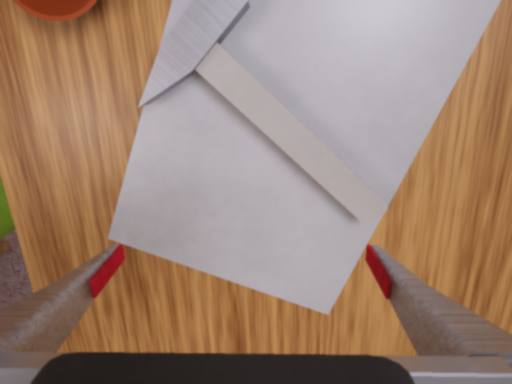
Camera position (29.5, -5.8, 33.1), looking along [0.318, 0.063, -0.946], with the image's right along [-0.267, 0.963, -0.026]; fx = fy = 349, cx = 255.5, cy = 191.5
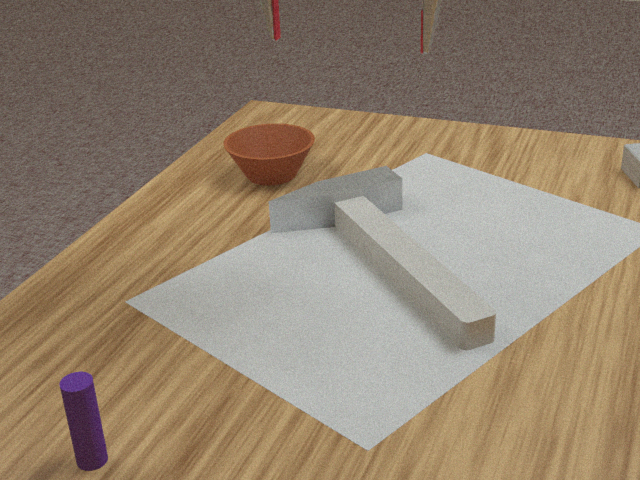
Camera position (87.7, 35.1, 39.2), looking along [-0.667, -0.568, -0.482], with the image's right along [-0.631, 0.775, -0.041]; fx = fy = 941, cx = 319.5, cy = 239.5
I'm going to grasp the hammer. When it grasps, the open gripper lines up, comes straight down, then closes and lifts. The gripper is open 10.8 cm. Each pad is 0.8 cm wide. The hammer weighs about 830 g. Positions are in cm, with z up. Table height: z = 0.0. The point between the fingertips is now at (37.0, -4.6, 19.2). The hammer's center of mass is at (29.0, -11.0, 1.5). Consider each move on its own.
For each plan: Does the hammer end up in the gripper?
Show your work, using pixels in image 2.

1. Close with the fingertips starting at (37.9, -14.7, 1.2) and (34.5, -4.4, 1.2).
Open fingertips: (253, 236) and (374, 255)
Their height above the table: 1.2 cm
Way in: a finger hits the hammer at (377, 241).
Answer: No

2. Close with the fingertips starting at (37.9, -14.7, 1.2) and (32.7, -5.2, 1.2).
Open fingertips: (253, 236) and (380, 243)
Their height above the table: 1.2 cm
Way in: a finger hits the hammer at (380, 233).
Answer: No
